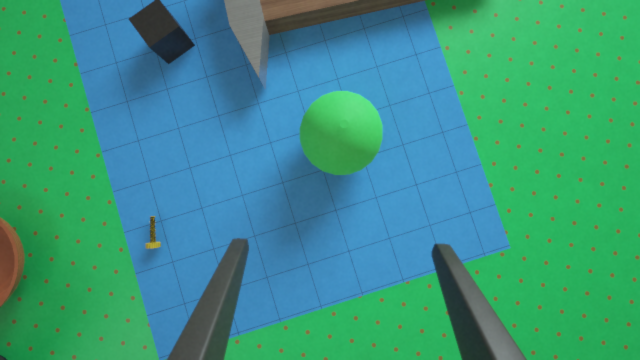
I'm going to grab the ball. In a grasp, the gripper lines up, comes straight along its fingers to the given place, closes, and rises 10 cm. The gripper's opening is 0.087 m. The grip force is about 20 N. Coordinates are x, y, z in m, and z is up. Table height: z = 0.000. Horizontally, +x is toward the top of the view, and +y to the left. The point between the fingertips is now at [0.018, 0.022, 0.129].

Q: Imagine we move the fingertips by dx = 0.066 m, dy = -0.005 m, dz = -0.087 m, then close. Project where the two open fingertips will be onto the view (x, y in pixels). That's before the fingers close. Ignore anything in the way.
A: [283, 139] and [393, 142]

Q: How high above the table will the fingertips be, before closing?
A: 0.042 m

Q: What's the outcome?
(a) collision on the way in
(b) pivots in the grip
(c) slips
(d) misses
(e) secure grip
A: e
